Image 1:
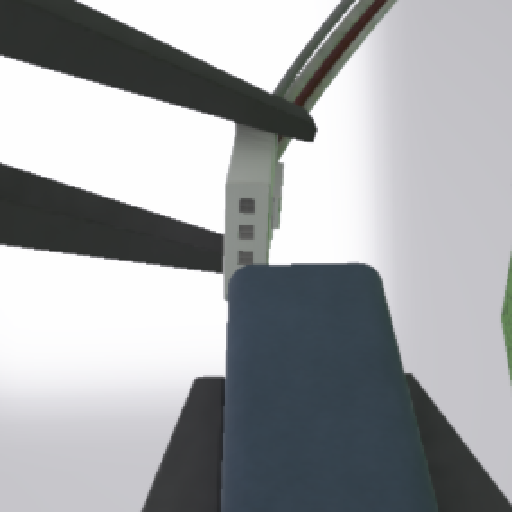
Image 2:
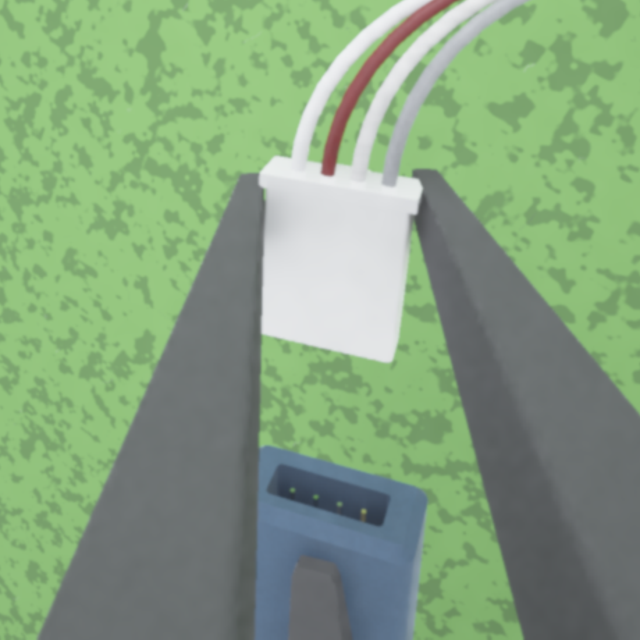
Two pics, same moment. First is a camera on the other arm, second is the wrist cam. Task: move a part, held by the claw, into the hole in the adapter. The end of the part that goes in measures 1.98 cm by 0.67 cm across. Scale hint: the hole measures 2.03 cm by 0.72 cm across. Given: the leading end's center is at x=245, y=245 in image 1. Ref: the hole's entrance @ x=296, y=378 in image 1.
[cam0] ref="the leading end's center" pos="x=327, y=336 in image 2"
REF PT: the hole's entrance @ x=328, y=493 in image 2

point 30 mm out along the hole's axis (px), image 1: x=288, y=265
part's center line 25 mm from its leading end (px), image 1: x=255, y=177
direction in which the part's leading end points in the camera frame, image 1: [-0.08, 0.56, -0.82]
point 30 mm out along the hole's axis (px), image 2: x=334, y=347
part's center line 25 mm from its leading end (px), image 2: x=342, y=178
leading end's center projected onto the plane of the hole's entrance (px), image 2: x=319, y=521
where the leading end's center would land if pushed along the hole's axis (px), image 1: x=245, y=377
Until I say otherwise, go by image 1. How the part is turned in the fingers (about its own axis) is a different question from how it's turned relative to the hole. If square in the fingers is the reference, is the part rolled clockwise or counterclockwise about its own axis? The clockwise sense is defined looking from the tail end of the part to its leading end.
clockwise
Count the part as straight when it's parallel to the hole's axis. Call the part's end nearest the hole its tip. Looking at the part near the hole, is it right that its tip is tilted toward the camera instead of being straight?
No
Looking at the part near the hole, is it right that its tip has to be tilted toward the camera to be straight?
Yes
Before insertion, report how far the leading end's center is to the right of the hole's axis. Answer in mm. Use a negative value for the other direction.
-6.0
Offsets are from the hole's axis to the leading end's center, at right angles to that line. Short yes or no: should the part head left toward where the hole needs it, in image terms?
No
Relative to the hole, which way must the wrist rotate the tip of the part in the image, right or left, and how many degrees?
Right, 4 degrees
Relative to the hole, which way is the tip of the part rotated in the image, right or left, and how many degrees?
Left, 4 degrees
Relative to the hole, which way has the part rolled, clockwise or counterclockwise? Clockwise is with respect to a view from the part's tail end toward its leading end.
counterclockwise
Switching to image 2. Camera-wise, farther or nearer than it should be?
Nearer
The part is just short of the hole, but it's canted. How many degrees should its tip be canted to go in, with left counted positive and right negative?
-3°
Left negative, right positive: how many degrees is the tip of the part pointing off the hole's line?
-3°
